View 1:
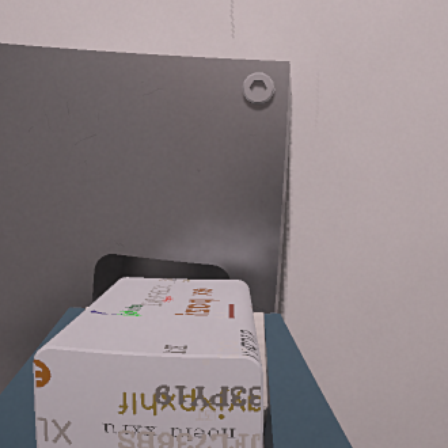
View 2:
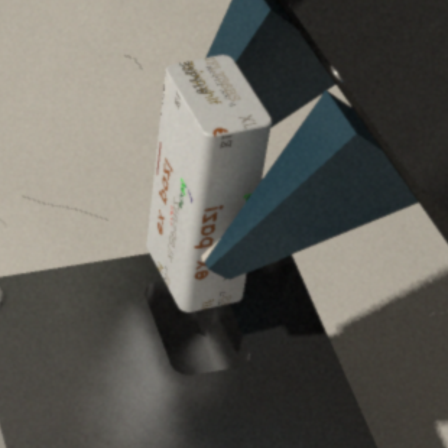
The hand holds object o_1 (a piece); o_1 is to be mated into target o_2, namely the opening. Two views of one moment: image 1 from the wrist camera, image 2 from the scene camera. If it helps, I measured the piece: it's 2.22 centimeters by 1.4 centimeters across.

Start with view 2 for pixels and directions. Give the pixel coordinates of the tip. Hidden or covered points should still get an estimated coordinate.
(193, 271)
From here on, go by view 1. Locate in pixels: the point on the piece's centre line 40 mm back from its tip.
(155, 394)
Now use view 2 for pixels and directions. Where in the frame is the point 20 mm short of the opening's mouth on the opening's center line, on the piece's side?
(209, 263)
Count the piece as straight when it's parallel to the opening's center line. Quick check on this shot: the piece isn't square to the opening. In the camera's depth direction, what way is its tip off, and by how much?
Toward the camera, 5.0°
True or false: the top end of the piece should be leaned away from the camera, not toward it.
False
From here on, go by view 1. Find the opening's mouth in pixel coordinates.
(159, 304)
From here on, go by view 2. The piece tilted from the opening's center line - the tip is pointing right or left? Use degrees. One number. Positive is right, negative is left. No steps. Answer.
2.4
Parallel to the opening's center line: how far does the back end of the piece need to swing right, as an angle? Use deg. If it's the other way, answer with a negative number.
2.4
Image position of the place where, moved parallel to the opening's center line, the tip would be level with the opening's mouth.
(187, 302)
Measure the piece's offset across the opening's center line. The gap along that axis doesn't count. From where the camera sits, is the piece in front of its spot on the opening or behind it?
behind
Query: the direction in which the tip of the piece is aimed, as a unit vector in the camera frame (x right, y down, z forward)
[-0.01, 0.69, 0.72]
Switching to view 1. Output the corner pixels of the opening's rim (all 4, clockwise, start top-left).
(95, 251), (232, 266), (225, 356), (89, 338)
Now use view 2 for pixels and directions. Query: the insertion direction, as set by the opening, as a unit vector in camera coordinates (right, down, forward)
[-0.03, 0.62, 0.78]
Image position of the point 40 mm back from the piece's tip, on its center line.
(213, 124)
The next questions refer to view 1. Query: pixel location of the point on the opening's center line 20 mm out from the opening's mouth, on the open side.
(132, 327)
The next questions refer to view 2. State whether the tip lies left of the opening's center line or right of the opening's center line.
left
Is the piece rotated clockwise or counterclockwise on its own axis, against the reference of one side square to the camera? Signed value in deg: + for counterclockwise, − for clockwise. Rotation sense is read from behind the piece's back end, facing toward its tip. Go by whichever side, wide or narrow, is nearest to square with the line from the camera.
27.4
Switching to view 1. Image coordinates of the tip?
(182, 318)
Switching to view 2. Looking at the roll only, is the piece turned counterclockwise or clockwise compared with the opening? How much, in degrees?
counterclockwise, 3.9°
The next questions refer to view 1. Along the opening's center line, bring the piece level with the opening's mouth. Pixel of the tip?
(191, 307)
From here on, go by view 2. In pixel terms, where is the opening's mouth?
(196, 323)
